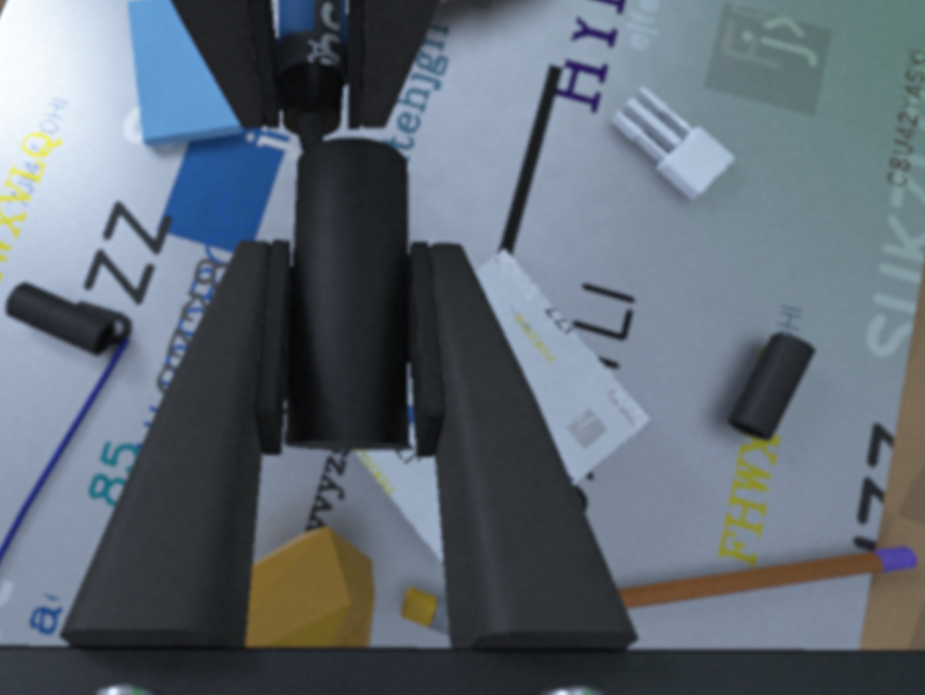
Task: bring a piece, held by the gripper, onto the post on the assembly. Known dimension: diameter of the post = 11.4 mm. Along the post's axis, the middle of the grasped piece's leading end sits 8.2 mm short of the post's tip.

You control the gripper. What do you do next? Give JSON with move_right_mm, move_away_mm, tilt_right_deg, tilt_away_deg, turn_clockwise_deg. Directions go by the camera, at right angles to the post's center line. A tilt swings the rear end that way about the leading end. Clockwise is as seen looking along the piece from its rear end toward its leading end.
{"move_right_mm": -6.6, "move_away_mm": 10.0, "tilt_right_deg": 1, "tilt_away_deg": 1, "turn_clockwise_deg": 0}
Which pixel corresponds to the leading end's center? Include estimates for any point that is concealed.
(352, 165)
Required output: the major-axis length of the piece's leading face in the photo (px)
111
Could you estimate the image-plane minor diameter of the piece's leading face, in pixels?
55
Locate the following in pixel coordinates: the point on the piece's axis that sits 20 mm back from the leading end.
(349, 292)
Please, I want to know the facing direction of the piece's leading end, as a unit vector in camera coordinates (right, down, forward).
[0.02, -0.97, 0.26]
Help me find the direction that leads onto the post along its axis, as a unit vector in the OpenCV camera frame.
[0.00, -0.97, 0.24]
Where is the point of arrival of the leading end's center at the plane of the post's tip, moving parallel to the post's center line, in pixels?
(352, 116)
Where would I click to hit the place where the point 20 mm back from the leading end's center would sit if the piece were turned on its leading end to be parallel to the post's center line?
(353, 293)
